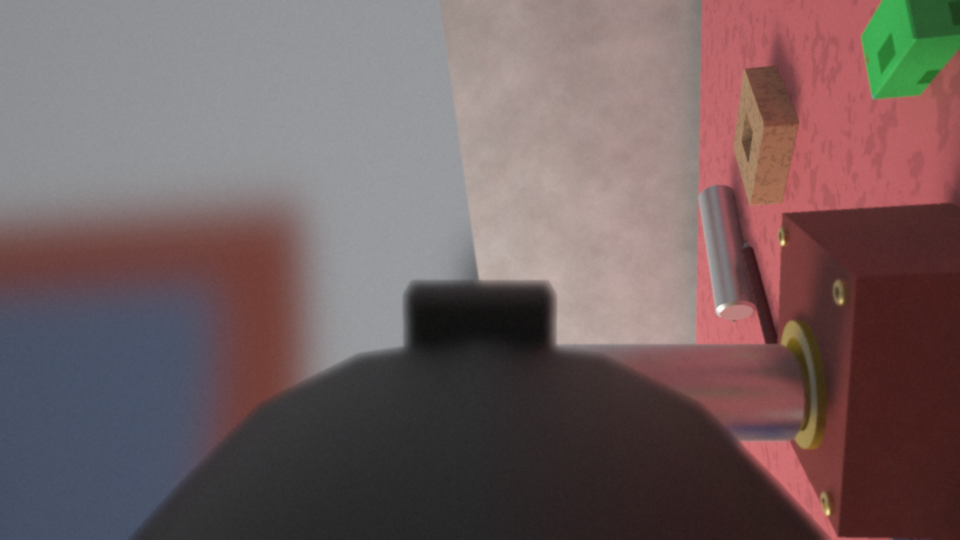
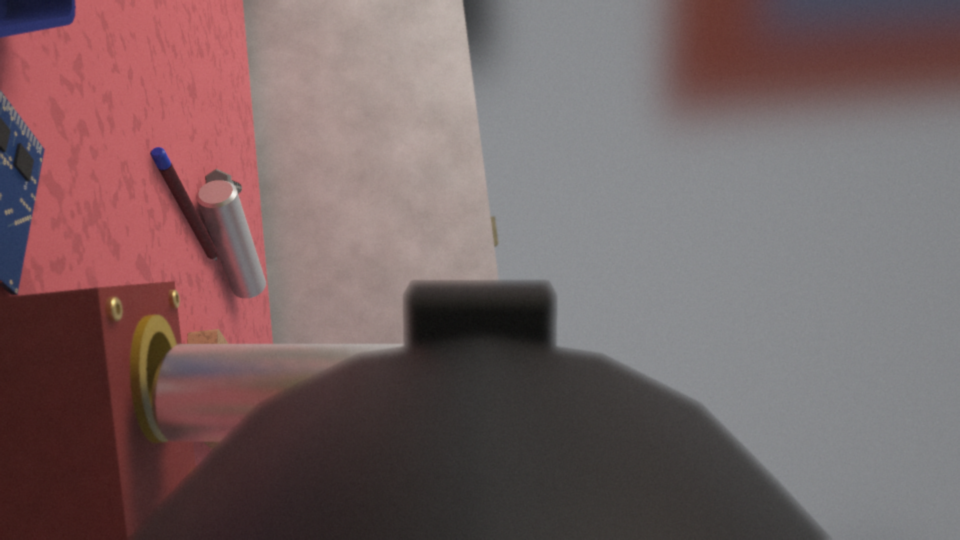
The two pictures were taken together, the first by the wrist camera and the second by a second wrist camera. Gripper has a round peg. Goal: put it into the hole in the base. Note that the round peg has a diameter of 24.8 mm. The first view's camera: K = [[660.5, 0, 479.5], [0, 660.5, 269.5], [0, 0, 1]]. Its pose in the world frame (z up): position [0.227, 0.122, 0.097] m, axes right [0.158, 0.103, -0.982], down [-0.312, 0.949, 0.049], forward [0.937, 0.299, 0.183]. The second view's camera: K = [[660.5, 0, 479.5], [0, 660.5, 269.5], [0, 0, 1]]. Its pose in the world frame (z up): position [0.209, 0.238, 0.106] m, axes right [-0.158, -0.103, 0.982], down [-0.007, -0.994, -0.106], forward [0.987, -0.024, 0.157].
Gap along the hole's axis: 4.7 mm
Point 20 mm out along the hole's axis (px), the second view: [239, 367]
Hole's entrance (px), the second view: [162, 377]
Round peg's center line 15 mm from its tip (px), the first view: [730, 392]
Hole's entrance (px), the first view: [796, 383]
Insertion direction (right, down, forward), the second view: [-0.98, 0.11, -0.16]
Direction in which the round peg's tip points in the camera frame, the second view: [-1.00, 0.00, 0.00]
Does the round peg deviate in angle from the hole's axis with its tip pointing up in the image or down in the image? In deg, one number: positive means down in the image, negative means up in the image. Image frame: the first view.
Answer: +0.9
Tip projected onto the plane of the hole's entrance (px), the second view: [152, 394]
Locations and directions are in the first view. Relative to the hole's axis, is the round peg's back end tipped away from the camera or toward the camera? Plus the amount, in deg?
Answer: 10.9 degrees toward
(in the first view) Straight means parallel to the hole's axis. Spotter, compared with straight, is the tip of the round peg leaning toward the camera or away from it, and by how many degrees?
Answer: Away from the camera, 10.9°
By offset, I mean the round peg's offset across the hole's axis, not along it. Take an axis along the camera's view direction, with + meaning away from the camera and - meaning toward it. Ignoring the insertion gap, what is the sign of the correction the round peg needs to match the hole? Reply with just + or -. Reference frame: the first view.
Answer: +
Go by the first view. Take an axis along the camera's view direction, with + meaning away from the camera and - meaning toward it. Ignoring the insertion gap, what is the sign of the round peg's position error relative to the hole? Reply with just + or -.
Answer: -
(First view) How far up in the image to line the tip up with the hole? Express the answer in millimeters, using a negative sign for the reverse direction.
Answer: +2.2
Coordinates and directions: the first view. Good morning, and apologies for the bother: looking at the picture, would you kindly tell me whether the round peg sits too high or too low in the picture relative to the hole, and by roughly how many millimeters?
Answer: Too low, by 2.2 mm
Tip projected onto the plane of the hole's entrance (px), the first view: [808, 391]
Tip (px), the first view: [788, 392]
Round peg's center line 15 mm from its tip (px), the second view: [229, 392]
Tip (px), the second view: [171, 392]
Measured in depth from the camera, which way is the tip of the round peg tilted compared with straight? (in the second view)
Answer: Away from the camera
